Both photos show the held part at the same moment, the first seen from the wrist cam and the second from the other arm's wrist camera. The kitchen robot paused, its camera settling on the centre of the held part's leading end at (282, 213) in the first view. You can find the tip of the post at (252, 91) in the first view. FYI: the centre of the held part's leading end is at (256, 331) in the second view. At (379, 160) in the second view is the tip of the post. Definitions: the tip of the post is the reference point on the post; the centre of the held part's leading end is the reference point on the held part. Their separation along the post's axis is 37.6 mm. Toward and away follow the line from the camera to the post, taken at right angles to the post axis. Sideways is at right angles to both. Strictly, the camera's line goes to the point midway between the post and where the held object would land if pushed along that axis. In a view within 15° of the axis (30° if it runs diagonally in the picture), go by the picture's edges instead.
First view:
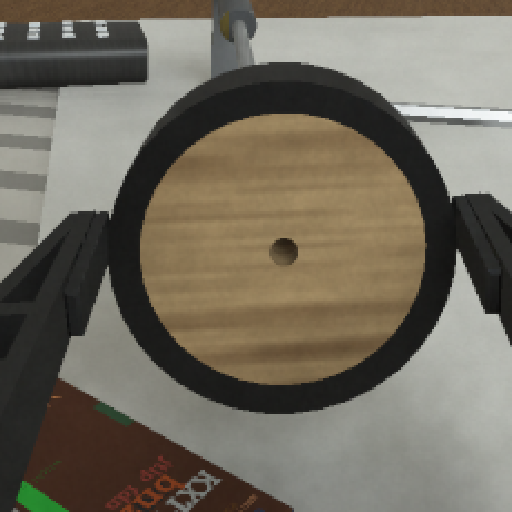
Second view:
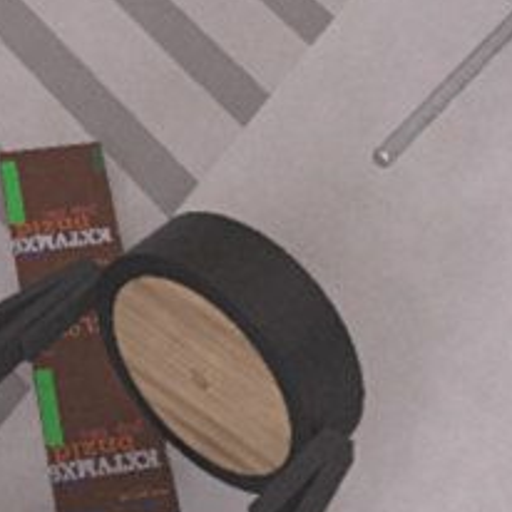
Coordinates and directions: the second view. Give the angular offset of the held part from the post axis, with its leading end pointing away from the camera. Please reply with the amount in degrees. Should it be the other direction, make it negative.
1.6

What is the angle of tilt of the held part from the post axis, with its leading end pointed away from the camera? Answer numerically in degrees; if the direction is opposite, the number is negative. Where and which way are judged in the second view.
1.6

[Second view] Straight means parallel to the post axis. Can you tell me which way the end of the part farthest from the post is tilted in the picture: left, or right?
Left

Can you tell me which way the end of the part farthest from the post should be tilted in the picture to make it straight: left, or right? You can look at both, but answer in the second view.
Right

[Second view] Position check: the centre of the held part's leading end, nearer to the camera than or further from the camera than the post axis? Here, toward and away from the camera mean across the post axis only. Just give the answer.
further

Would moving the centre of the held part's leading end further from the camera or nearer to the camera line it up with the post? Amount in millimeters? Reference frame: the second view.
nearer, 6 mm
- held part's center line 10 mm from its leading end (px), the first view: (283, 241)
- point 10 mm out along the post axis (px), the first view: (255, 108)
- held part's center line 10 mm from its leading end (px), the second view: (214, 366)
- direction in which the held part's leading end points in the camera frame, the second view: [0.64, -0.55, 0.54]
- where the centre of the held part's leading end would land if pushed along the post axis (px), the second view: (385, 196)
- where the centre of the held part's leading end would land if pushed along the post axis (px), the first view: (263, 128)

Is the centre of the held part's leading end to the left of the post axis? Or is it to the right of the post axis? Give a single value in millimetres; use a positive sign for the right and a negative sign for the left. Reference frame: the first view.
1
